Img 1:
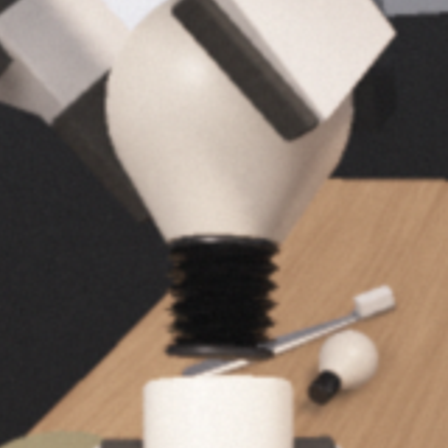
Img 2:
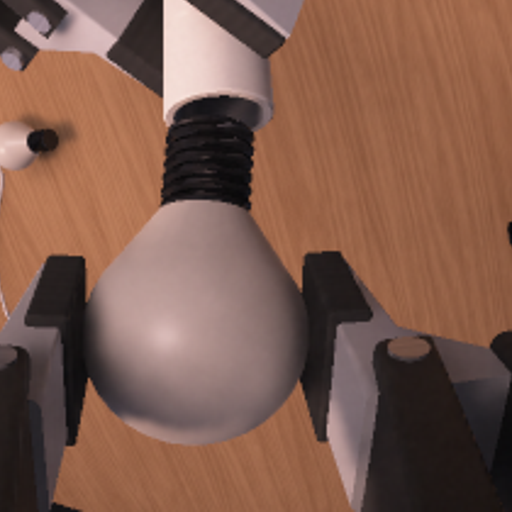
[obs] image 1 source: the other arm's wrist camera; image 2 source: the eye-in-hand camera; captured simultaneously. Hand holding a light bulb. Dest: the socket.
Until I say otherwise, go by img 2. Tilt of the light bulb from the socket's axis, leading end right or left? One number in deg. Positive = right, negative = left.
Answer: 5
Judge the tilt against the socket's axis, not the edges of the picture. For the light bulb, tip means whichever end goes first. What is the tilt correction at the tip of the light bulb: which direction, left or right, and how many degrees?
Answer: Left, 5°
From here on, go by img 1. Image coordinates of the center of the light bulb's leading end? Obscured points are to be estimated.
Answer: (219, 358)
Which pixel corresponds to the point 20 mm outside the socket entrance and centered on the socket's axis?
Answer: (216, 226)
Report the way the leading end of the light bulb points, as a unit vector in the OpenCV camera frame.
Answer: [-0.05, 0.93, -0.36]
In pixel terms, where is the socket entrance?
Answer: (218, 383)
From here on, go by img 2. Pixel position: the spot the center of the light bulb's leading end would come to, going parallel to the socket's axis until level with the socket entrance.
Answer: (210, 115)
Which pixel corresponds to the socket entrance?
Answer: (218, 117)
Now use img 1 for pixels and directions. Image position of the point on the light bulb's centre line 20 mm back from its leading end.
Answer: (226, 197)
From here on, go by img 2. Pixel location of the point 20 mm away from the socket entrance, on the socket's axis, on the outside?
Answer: (223, 236)
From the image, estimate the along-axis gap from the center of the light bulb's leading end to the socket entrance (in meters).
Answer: 0.003 m
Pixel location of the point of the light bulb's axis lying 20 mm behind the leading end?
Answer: (201, 254)
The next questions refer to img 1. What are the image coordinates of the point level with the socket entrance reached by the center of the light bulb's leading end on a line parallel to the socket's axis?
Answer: (220, 382)
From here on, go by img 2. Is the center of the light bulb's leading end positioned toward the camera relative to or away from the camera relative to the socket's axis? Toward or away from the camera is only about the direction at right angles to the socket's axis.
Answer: Toward
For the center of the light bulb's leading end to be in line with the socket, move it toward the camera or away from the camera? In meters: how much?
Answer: Away, 0.001 m
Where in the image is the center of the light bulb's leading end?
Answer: (210, 132)
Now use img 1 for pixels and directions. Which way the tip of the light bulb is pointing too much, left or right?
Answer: It points too much to the left.
